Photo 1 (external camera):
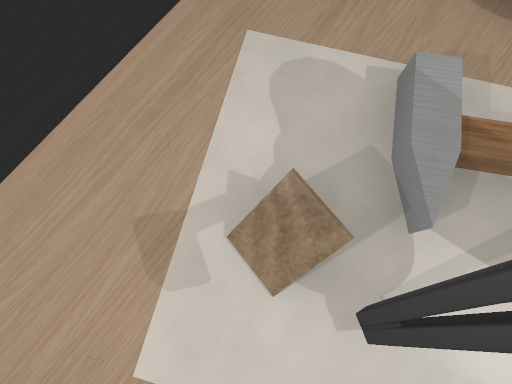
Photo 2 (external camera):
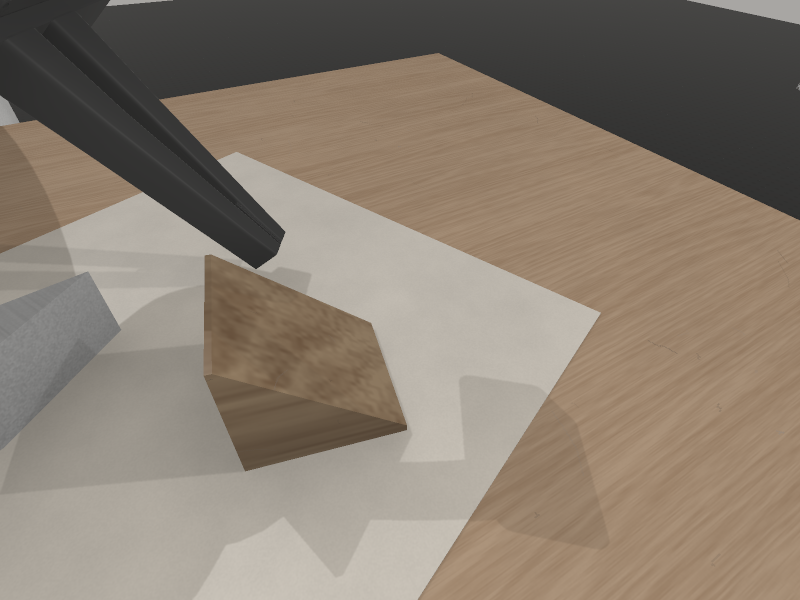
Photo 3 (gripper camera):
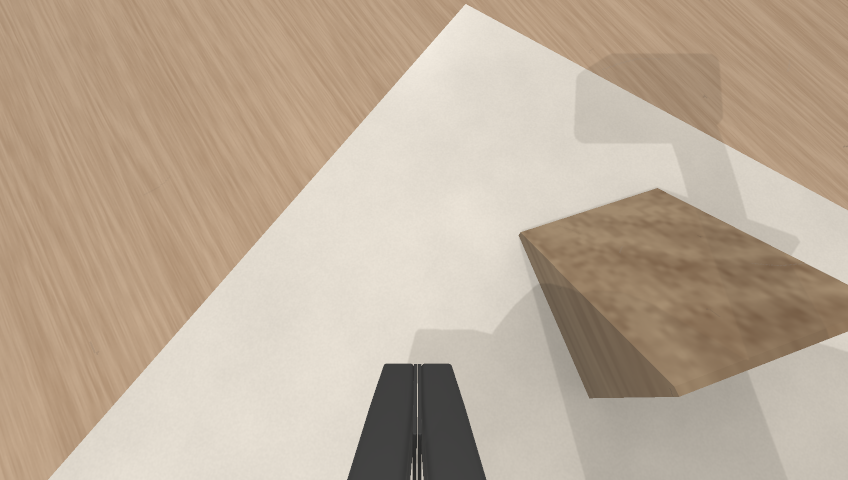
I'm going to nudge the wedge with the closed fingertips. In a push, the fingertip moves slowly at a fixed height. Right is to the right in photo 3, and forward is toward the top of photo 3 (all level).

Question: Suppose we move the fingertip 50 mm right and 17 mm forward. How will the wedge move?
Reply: It slides along with almost no turn.

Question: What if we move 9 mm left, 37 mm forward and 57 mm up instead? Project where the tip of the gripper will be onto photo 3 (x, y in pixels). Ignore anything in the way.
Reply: [369, 165]

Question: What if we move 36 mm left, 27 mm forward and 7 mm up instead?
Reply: [286, 283]

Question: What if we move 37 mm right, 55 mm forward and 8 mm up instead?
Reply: [541, 191]
